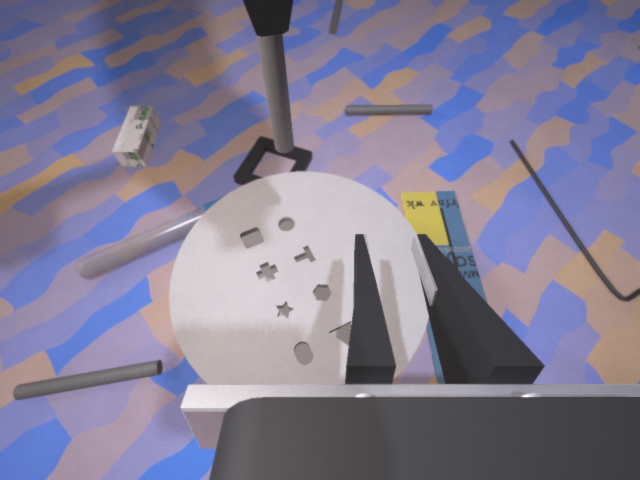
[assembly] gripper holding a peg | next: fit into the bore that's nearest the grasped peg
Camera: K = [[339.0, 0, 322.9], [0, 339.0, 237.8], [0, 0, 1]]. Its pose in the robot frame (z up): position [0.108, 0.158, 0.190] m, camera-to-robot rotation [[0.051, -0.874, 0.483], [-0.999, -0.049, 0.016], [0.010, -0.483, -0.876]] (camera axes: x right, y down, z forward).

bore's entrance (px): [286, 223]
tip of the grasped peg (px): [284, 146]
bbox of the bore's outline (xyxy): [278, 216, 294, 230]
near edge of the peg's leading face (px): [285, 153]
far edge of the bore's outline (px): [285, 216]
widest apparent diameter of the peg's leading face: 19 px
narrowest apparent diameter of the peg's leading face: 13 px
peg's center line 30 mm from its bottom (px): [274, 74]
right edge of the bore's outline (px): [294, 222]
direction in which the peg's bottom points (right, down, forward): [0.01, 0.53, 0.85]
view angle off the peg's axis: 47°
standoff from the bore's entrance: 56.0 mm
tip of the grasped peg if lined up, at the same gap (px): [274, 148]
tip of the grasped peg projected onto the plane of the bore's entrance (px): [294, 222]
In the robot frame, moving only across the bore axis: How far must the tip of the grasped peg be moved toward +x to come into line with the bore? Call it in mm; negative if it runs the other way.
-1.2
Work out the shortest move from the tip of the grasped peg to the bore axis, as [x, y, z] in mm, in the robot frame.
[-1.2, 3.8, 0.0]
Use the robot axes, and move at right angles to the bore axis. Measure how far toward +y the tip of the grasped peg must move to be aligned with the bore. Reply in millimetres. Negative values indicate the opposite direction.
+3.8
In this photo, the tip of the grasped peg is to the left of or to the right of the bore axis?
right
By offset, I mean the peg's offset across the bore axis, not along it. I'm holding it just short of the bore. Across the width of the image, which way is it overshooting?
To the right.
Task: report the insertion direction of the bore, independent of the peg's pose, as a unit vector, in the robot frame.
[0.00, 0.00, -1.00]
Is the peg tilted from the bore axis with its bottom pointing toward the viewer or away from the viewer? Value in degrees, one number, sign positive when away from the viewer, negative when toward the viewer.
-3
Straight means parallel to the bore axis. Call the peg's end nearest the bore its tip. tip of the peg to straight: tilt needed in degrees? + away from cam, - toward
+3°
